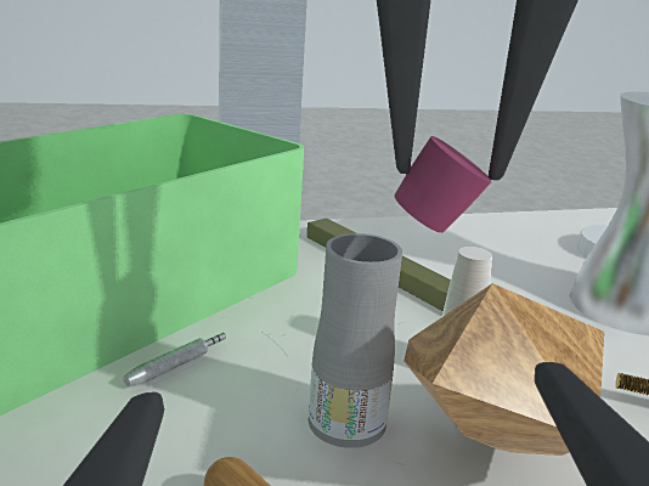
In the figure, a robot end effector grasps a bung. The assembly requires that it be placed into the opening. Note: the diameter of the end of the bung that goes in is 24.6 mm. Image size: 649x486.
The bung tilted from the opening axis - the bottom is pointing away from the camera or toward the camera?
Toward
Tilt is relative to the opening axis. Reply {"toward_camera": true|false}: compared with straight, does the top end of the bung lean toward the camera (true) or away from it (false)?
{"toward_camera": false}
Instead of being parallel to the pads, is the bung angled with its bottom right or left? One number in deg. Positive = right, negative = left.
-30
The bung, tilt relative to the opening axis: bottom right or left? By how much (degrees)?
30 degrees left
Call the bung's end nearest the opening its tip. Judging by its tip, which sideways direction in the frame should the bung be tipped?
Right
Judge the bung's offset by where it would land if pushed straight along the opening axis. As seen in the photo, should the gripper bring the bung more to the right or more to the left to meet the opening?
It should bring it more to the left.
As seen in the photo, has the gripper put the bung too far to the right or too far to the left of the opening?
It has put it too far to the right.
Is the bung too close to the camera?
Yes.
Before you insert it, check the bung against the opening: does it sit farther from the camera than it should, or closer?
Closer
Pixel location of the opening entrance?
x=364, y=247
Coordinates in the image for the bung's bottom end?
x=419, y=213
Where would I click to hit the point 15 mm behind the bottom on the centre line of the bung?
x=445, y=179
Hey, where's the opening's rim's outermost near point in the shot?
x=361, y=261
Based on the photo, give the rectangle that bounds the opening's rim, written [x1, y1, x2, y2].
[330, 234, 397, 262]
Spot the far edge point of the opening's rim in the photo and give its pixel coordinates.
x=366, y=235
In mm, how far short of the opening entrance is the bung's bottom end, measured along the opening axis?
19 mm
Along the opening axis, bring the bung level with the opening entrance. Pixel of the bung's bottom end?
x=412, y=261
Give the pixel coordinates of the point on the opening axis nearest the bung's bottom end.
x=369, y=200
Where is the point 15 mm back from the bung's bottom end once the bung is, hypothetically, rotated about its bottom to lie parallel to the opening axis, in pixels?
x=424, y=172
